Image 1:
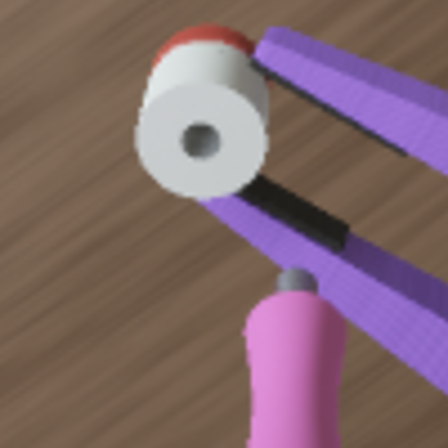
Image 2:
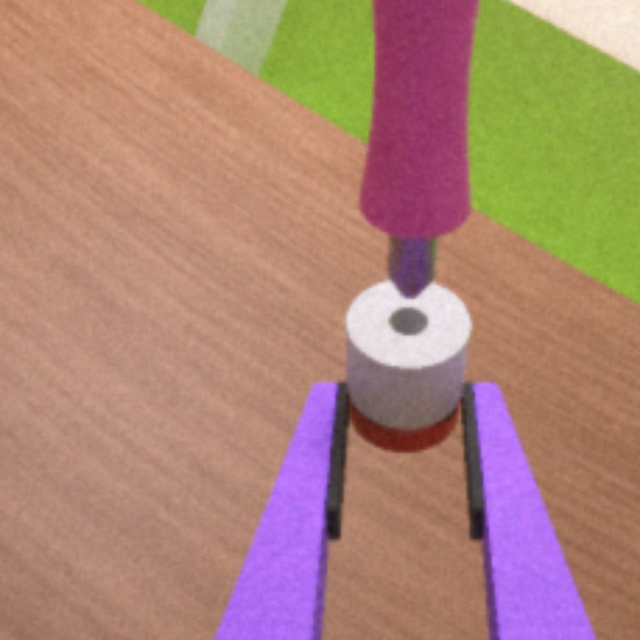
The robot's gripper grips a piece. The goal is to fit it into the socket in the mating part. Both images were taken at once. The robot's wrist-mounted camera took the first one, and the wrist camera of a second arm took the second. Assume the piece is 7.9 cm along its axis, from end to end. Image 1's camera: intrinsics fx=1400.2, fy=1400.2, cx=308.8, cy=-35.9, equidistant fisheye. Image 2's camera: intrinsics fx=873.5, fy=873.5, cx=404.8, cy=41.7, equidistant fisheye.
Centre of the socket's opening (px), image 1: [201, 141]
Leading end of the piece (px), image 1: [297, 273]
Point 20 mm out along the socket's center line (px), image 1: [190, 208]
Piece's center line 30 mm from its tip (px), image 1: [295, 409]
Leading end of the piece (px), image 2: [410, 292]
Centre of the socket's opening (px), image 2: [408, 321]
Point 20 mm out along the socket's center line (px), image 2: [414, 222]
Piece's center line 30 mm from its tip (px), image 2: [421, 82]
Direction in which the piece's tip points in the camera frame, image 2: [-0.04, 0.88, 0.47]
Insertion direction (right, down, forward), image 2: [-0.04, 0.88, 0.47]
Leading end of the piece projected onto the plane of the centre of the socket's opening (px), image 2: [404, 404]
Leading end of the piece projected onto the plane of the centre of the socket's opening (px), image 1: [298, 193]
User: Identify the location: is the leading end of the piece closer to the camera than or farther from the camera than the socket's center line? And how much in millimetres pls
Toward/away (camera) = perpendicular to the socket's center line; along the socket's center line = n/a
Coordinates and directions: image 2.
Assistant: Closer, 16.6 mm
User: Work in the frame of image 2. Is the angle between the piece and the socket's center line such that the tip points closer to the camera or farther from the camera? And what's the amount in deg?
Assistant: 0 degrees
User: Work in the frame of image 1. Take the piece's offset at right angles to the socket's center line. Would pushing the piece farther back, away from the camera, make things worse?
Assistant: Yes
